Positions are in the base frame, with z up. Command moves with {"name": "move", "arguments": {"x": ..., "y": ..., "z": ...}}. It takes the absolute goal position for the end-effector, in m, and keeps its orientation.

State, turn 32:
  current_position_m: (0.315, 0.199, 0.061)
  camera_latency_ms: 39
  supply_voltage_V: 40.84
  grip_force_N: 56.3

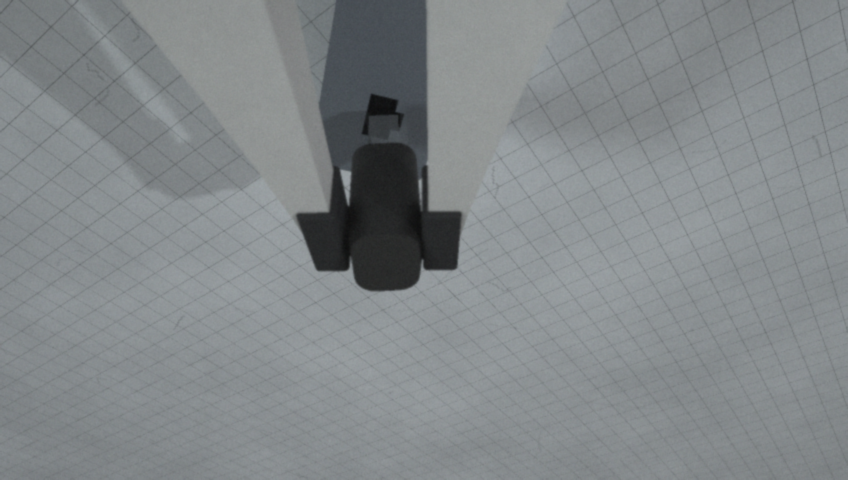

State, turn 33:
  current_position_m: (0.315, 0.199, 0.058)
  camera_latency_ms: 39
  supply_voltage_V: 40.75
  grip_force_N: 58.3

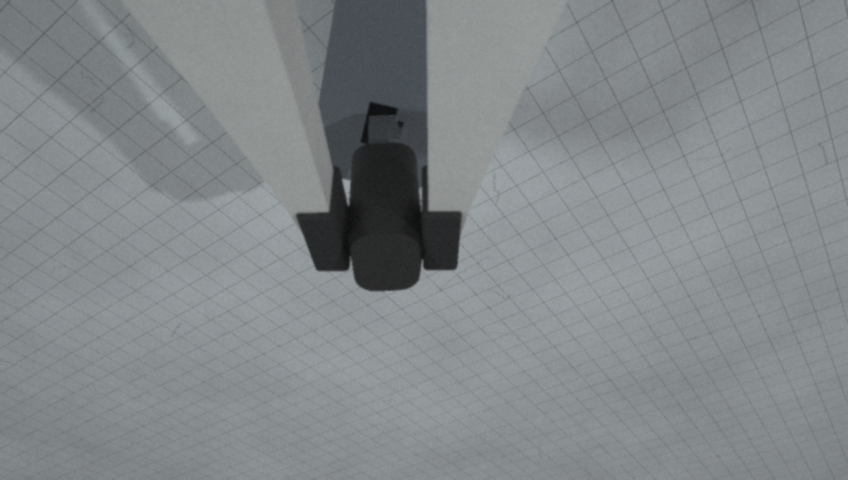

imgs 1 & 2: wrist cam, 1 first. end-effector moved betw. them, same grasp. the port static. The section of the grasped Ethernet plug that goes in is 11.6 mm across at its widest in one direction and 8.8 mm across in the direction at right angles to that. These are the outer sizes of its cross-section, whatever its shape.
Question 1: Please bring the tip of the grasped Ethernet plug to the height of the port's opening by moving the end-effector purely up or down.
{"name": "move", "arguments": {"x": 0.315, "y": 0.199, "z": 0.054}}

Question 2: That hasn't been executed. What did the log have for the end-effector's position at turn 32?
(0.315, 0.199, 0.061)

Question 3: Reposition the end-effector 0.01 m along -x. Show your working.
Now at (0.315, 0.199, 0.058)
Move by (-0.010, 0.000, 0.000)
x: 0.315 - 0.010 = 0.305
y: 0.199 + 0.000 = 0.199
z: 0.058 + 0.000 = 0.058
Final answer: {"name": "move", "arguments": {"x": 0.305, "y": 0.199, "z": 0.058}}
